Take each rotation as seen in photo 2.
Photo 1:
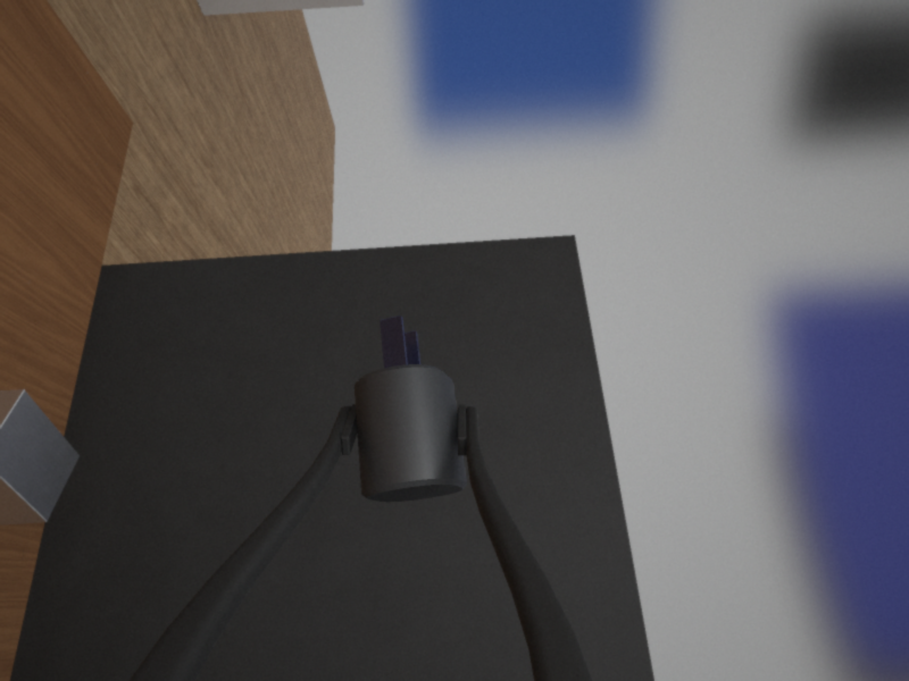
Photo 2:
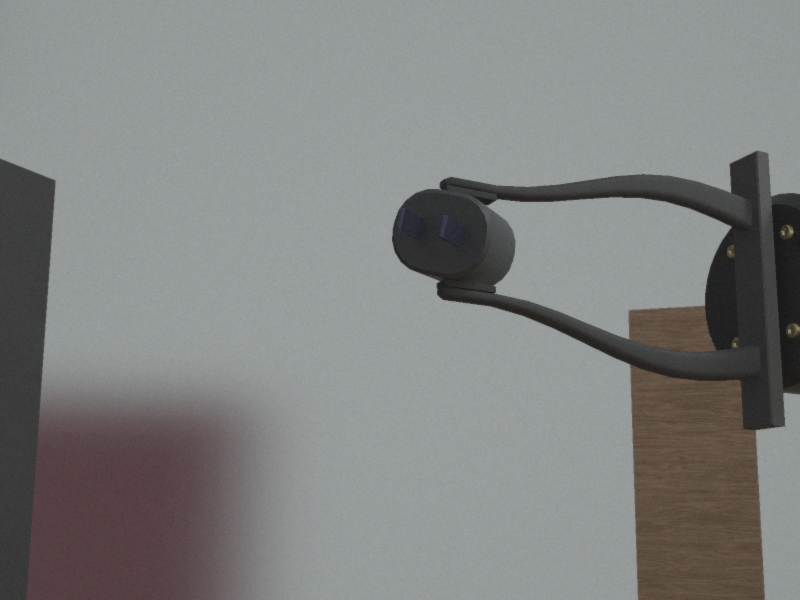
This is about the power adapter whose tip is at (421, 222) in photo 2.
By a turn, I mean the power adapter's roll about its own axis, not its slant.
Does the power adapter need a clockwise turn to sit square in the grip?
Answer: no
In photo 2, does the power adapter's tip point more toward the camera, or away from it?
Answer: toward
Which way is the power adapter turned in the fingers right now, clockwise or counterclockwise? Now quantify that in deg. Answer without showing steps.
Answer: 14° clockwise
